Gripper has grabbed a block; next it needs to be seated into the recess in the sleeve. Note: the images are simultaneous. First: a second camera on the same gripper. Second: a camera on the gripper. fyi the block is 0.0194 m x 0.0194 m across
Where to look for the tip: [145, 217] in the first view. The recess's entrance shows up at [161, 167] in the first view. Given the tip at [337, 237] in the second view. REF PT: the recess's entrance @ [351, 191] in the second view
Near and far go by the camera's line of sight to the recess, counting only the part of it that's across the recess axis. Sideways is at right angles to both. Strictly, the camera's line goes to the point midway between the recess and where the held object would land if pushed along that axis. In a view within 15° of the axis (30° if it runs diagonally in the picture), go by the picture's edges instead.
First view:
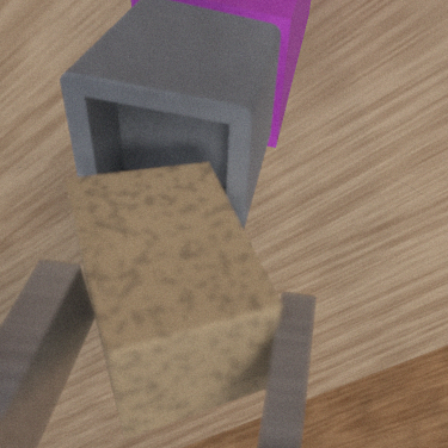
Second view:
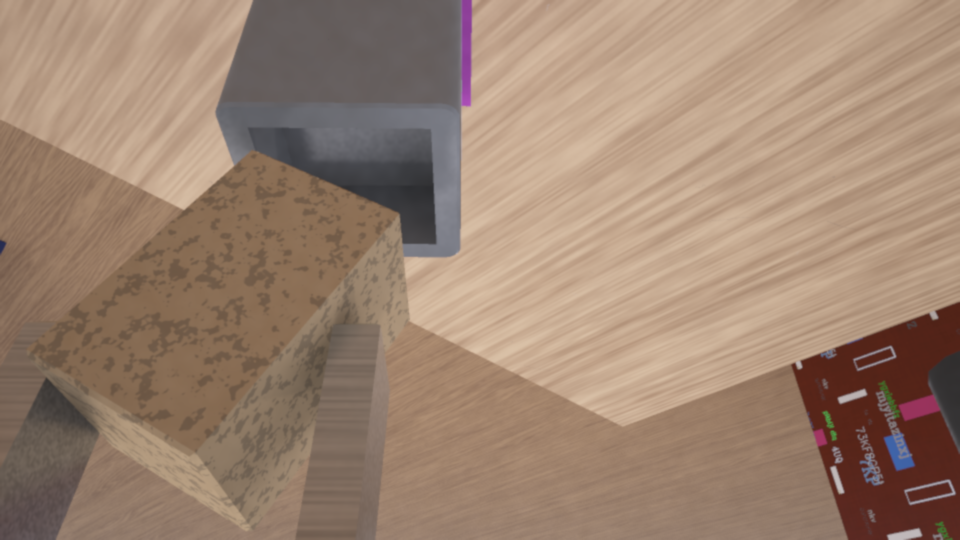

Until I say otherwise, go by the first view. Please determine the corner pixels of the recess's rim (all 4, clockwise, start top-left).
[84, 96], [229, 124], [224, 224], [101, 205]

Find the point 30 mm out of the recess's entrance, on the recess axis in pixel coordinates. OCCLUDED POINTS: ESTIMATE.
[90, 301]

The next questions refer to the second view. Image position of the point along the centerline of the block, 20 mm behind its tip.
[221, 365]

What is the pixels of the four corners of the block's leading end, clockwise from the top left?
[258, 151], [398, 212], [408, 313], [290, 256]

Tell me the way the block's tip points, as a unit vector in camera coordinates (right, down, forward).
[0.48, -0.68, 0.55]

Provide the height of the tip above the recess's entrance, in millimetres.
10.1

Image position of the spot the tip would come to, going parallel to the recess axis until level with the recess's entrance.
[346, 176]

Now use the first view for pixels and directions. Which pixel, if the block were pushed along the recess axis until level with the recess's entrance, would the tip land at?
[163, 180]

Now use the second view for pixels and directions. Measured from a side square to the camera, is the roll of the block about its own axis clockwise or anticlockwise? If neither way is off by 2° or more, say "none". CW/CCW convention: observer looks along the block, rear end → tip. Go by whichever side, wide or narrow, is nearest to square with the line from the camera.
anticlockwise

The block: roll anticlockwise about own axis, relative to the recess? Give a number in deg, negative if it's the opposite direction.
0

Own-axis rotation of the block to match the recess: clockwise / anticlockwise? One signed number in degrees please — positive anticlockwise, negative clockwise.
0

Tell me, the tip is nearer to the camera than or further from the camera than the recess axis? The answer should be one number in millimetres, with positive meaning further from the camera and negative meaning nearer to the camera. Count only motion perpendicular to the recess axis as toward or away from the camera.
-2.6

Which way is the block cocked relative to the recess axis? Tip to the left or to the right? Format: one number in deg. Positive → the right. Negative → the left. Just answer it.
29

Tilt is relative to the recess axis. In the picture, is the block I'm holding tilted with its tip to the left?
No
